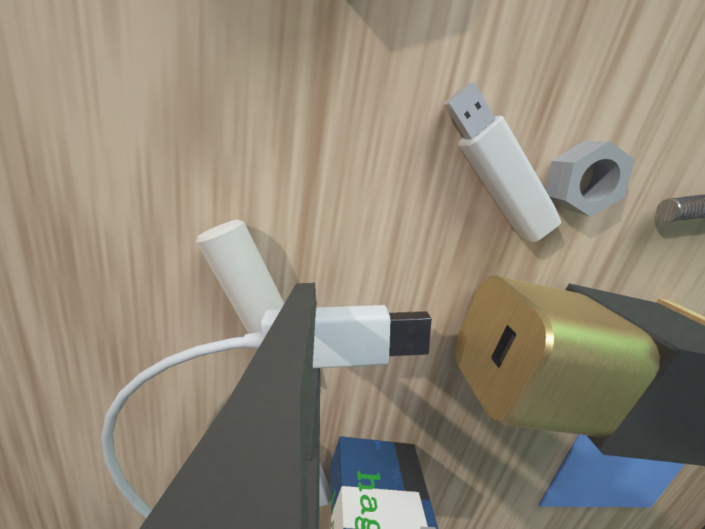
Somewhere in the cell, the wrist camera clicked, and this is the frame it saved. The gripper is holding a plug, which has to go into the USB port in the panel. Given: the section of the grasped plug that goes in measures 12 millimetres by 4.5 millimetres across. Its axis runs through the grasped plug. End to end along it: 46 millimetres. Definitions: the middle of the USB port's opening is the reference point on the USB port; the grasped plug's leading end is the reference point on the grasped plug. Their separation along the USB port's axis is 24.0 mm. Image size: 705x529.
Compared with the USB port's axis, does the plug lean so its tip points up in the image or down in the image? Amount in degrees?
up, 12°
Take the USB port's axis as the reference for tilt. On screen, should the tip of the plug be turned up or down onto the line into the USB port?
down
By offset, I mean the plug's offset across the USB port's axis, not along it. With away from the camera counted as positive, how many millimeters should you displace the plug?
-0.8 mm
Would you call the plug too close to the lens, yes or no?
No
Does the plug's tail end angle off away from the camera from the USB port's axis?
yes
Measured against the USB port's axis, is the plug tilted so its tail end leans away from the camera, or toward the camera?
away
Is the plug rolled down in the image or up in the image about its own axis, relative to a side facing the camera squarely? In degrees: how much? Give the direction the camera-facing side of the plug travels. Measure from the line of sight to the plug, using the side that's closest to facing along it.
down, 32°
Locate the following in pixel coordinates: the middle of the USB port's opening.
(503, 346)
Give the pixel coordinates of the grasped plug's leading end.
(428, 332)
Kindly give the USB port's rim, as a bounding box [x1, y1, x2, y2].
[490, 324, 517, 369]
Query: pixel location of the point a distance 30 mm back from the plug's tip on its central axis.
(324, 337)
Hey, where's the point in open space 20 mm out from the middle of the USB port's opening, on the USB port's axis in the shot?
(442, 336)
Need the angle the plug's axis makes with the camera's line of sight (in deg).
74°
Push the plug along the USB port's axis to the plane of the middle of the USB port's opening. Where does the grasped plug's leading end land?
(501, 345)
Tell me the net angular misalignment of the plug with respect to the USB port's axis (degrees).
15°
